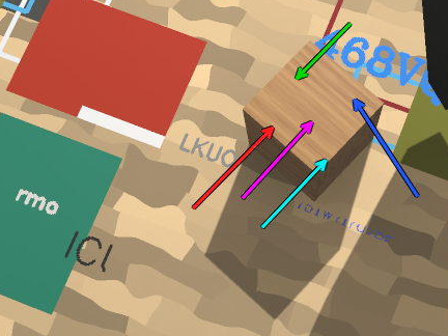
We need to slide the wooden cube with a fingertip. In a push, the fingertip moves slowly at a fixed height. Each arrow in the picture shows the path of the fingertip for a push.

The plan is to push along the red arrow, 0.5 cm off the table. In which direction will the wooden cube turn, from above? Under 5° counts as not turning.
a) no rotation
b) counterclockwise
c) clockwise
c
